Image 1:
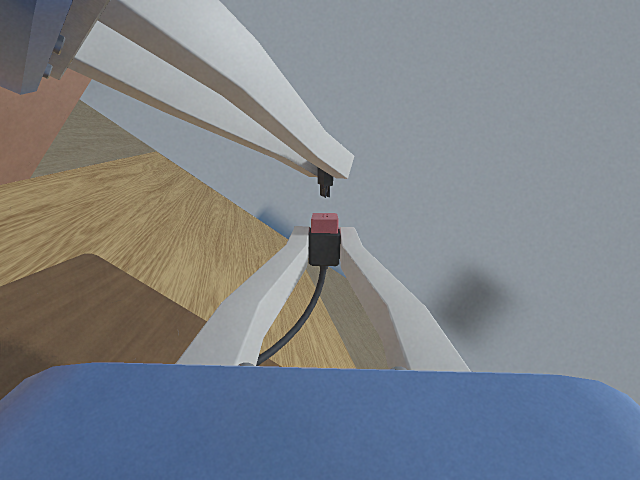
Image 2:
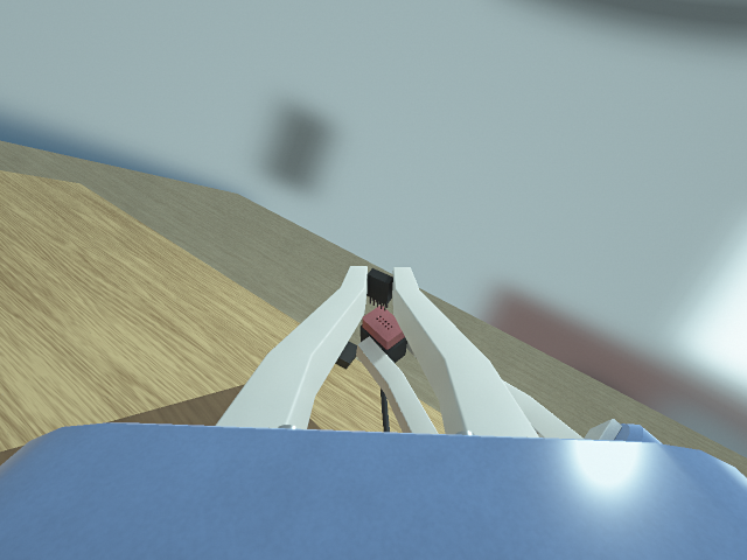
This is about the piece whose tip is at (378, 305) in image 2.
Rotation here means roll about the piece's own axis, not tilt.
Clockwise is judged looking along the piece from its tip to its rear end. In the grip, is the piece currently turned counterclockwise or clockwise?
Counterclockwise

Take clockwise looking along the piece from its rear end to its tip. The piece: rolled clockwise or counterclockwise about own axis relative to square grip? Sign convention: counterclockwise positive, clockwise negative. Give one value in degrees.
-29
